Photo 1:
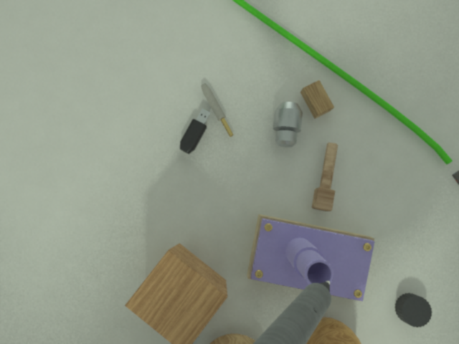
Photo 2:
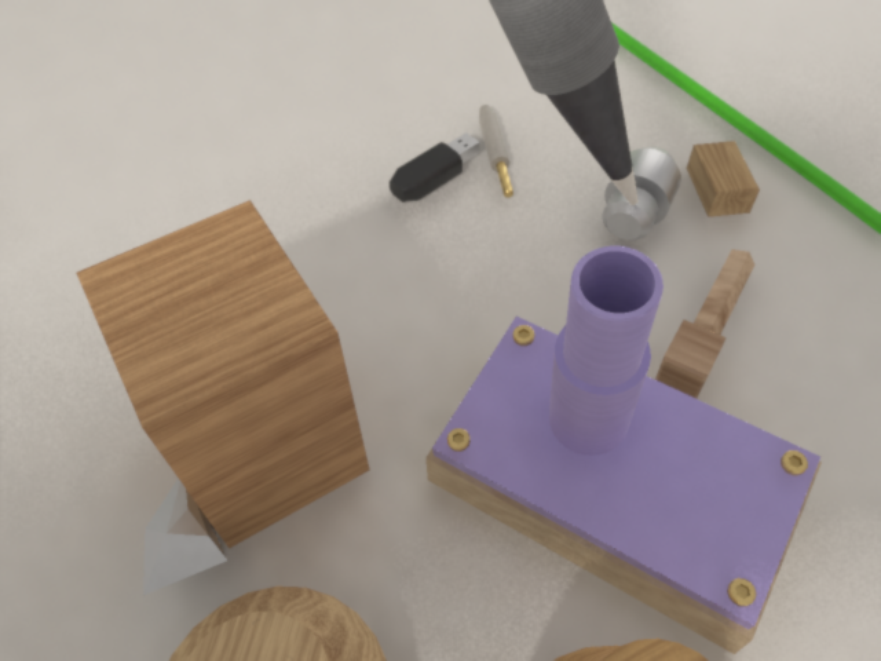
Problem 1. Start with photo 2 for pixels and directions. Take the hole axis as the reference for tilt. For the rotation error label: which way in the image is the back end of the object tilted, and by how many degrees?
Left, 25°

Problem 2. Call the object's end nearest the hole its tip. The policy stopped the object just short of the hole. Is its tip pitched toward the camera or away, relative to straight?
Its tip is pitched toward the camera.

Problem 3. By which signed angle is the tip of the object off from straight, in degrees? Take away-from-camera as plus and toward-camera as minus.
-3°

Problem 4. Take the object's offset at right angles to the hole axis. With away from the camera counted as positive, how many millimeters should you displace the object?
-2 mm
